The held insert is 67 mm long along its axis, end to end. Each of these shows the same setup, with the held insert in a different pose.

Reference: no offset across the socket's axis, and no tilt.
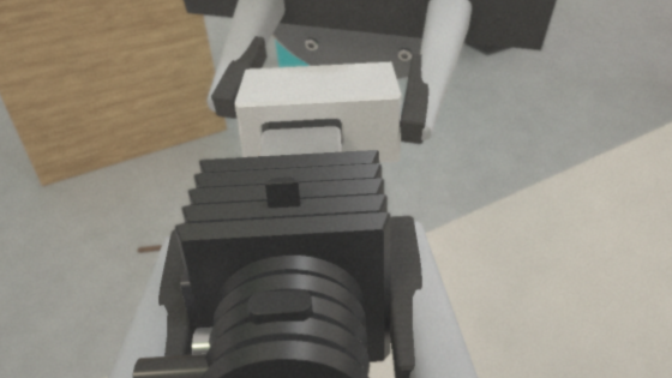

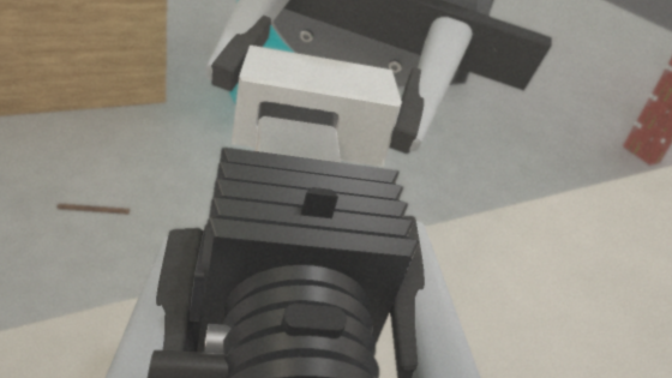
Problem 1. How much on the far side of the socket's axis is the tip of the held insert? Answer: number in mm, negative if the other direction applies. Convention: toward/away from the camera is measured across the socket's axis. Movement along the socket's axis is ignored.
0
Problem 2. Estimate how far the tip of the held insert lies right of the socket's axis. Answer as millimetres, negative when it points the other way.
0
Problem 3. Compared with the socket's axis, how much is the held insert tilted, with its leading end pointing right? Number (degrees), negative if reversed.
-3
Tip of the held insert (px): [296, 132]
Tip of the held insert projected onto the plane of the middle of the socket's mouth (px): [297, 123]

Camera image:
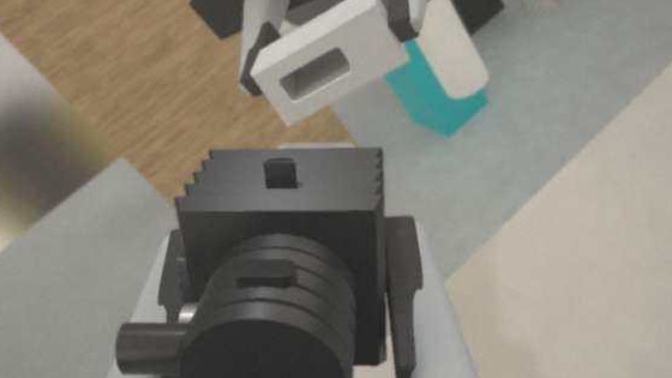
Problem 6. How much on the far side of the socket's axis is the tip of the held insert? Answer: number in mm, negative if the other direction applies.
12
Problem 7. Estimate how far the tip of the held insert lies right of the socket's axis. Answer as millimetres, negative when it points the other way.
3
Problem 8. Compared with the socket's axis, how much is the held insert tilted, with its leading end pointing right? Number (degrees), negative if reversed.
4
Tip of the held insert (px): [317, 155]
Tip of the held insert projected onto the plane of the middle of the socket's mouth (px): [320, 115]

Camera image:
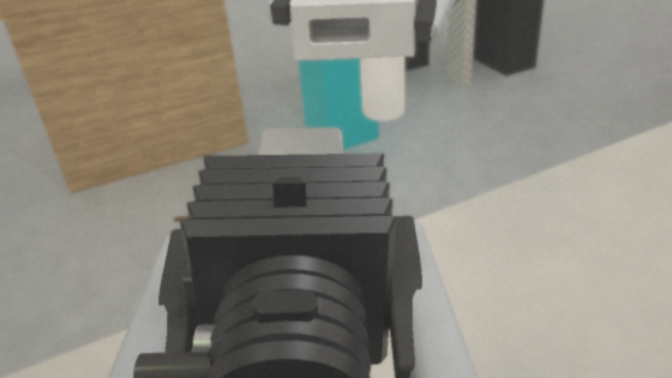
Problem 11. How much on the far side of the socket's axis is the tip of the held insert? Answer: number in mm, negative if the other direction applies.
13
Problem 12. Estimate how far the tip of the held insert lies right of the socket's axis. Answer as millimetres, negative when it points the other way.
-7
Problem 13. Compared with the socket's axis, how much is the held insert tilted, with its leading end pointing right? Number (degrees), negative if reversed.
-3
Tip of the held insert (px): [302, 140]
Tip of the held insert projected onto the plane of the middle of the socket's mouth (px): [314, 65]

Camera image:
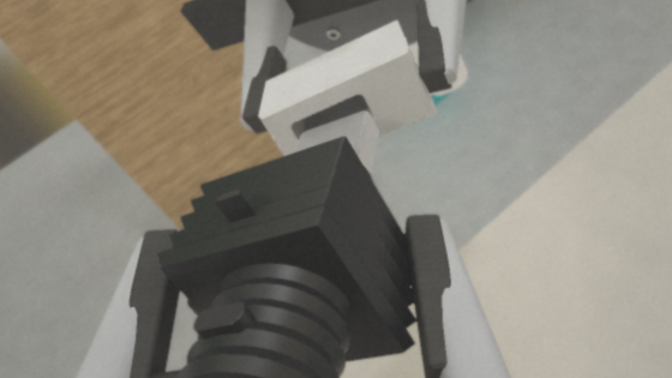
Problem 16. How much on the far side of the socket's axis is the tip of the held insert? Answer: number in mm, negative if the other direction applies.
0
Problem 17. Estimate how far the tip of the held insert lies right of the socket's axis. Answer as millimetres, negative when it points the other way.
2
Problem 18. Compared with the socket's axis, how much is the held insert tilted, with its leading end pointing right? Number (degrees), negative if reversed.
12
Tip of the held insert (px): [340, 132]
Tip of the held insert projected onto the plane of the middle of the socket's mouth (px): [339, 123]

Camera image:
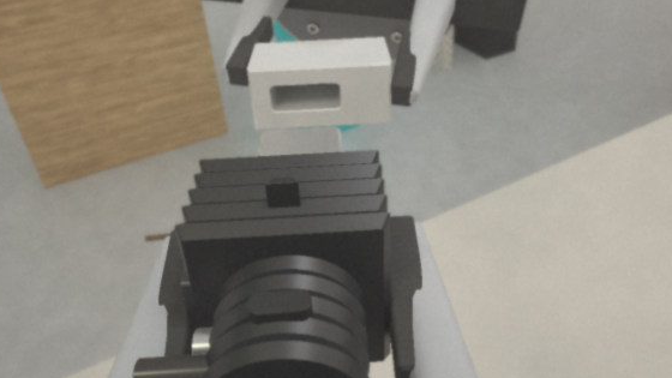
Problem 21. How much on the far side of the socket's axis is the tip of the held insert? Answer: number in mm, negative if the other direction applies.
0
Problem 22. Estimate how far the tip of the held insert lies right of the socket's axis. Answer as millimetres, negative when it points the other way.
0
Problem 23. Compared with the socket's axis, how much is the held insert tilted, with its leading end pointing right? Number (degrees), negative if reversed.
0
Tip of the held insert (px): [302, 140]
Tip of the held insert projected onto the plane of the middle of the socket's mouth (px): [304, 97]

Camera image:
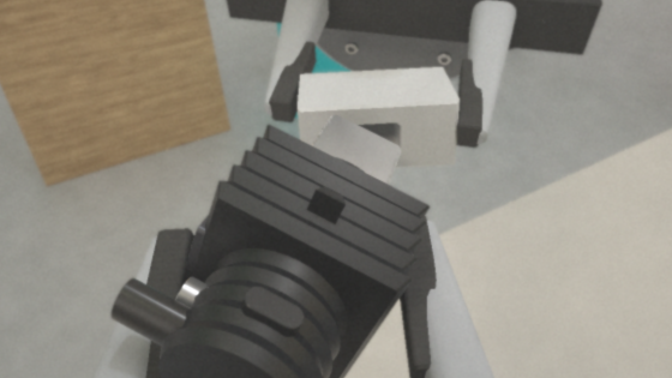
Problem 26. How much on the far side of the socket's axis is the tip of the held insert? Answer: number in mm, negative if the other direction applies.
-3
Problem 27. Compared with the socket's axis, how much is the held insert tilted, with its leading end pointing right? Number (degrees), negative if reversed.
19
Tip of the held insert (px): [362, 140]
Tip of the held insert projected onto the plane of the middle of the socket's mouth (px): [361, 129]

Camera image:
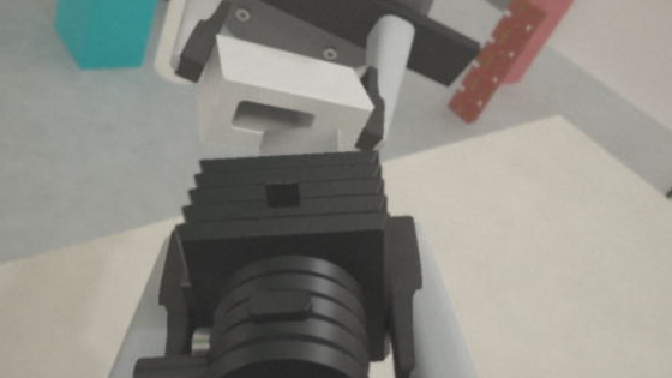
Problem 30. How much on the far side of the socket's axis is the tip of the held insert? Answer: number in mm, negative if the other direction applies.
4
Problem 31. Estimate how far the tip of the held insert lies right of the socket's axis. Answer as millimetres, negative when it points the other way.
5
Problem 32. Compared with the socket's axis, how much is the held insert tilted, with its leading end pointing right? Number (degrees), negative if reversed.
12
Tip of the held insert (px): [302, 140]
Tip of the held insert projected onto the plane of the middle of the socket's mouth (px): [297, 126]
